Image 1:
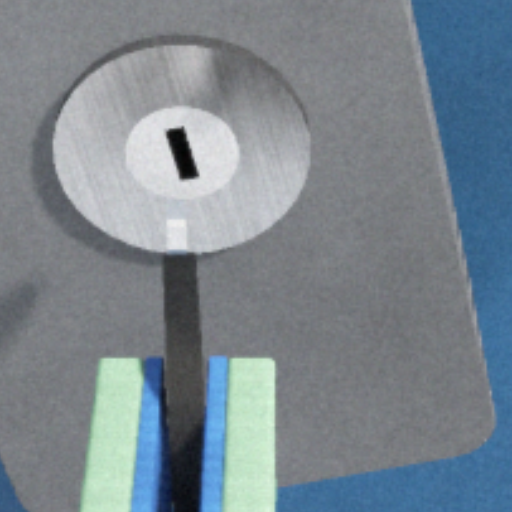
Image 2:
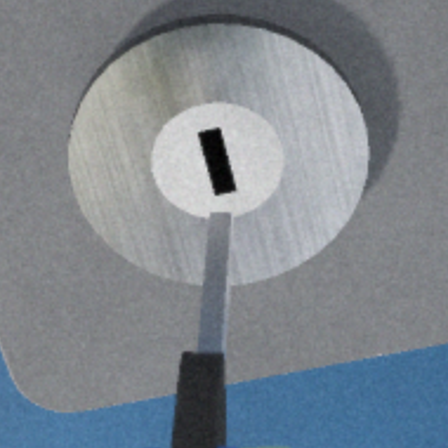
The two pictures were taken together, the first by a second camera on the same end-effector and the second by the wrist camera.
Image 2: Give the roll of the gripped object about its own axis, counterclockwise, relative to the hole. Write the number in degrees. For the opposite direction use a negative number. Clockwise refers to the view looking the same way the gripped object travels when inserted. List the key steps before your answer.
Across its tip, its midline runs from (212, 220) to (233, 221)
Matched to the hole, that would run from (212, 222) to (233, 219)
So it's rolled about 13° clockwise
So: -13

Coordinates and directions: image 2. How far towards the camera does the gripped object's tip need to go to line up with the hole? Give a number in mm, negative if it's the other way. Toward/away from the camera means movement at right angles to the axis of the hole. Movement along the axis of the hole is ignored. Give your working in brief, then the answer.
Image 2: tip at (222, 221), hole at (217, 161)
Image 1: tip at (175, 207), hole at (182, 153)
Let g be the gap along the axis, d the offset away from image 2's camera, and s the offset to the right in image 2
s ≈ 0.3 mm
In image 2 it looks 5.5 mm out along the axis: 0.48 g + 0.87 d = 5.5
In image 1 it looks 5.9 mm out along the axis: 0.59 g - 0.8 d + 0.08 s = 5.9
Solving: g = 10.6 mm, d = 0.5 mm
So: +0.5

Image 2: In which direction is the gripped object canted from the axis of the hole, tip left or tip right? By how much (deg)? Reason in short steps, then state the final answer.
Tip at (222, 221)
20 mm back along its center line: (210, 378)
If it were straight, that would be at (227, 349)
The difference has a component of 18.4 px left
At about 12.26 px/mm, that's 18.4 / 12.26 = 1.5 mm
Its rear end leans asin(1.5 / 20) = 4° that way, so its tip points right
So: right, 4°

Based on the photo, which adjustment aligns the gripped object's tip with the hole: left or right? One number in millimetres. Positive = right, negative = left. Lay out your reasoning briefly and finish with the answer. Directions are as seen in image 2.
Tip at (222, 221), hole at (217, 161)
Gap along the axis ≈ 10.5 mm
Pushed straight in, it lands at (220, 165)
Its miss has a component of 3.2 px right
Scale that way ≈ 10.1 px/mm
Offset = 3.2 / 10.1 = 0.3 mm
So: -0.3

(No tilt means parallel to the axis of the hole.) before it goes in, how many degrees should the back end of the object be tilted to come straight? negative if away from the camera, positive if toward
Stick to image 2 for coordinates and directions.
+9°

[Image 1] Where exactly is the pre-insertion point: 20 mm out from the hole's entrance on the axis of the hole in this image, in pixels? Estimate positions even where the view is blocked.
(174, 267)

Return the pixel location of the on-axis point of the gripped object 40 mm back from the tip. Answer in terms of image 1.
(187, 434)

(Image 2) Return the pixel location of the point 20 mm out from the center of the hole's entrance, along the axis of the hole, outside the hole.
(221, 272)

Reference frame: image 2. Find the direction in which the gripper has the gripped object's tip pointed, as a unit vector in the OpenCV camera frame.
[0.12, -0.63, 0.76]

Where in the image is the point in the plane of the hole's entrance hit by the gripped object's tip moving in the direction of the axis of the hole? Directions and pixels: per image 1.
(179, 150)

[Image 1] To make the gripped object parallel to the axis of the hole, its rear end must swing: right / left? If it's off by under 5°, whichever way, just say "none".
none

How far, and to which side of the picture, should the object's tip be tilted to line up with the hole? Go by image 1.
3° to the right
